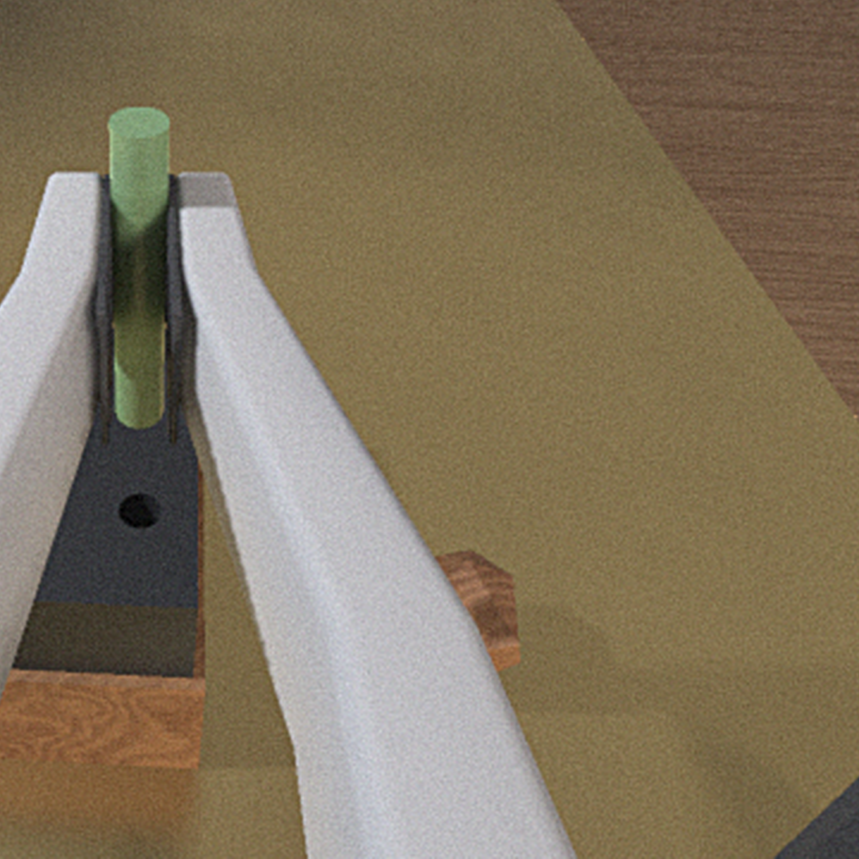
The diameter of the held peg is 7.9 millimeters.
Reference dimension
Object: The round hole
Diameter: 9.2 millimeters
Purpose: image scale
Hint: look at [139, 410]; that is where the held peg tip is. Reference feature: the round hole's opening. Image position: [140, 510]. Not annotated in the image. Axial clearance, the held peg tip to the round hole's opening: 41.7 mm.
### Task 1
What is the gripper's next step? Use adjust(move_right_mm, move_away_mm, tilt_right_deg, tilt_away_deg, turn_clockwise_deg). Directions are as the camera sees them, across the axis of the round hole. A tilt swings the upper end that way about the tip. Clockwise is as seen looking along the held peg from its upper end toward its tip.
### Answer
adjust(0.2, 12.1, 0, 3, 0)
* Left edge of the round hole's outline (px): [118, 510]
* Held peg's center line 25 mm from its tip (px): [139, 300]
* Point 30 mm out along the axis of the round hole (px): [140, 408]
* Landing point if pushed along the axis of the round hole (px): [138, 560]
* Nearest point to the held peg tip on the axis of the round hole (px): [140, 362]
